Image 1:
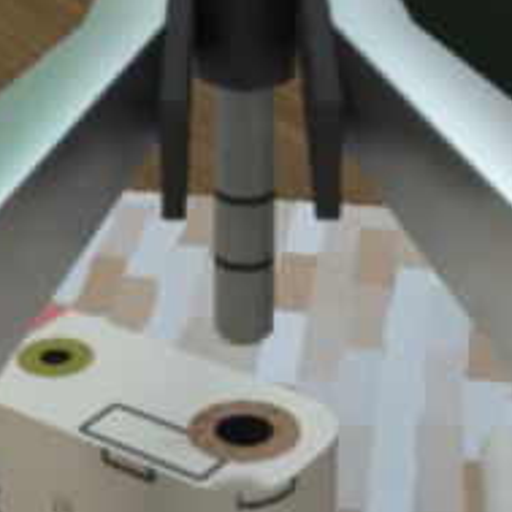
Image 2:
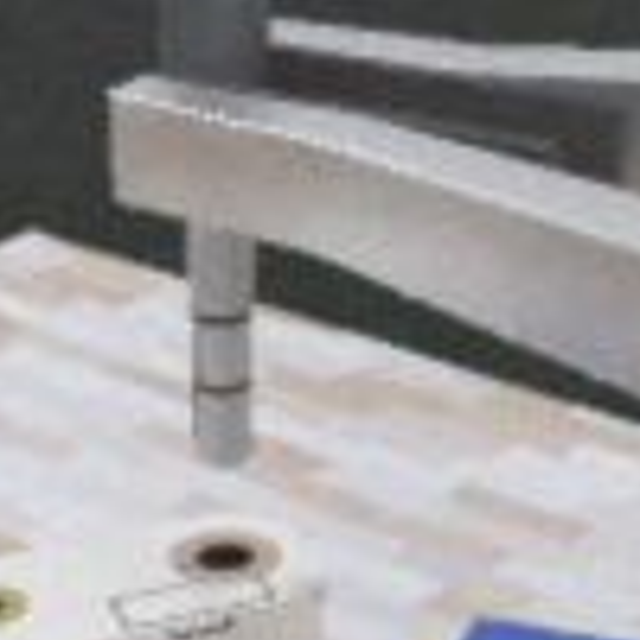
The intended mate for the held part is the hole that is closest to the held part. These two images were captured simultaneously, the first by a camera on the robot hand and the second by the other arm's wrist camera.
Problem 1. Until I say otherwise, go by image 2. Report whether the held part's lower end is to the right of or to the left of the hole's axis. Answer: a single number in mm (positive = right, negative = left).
0.1
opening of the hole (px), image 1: [244, 430]
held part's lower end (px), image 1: [244, 335]
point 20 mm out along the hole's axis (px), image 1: [244, 265]
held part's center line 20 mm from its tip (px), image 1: [245, 162]
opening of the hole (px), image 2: [225, 557]
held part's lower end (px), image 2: [224, 460]
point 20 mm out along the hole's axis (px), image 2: [222, 388]
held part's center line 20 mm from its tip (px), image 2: [220, 281]
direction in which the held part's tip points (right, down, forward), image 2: [0.06, 0.81, 0.59]
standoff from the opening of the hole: 11.8 mm
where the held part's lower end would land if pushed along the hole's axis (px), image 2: [225, 557]
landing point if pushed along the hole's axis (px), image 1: [243, 431]
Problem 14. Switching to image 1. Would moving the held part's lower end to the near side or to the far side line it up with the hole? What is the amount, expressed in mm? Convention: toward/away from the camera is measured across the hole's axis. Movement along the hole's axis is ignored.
0.1 mm to the far side
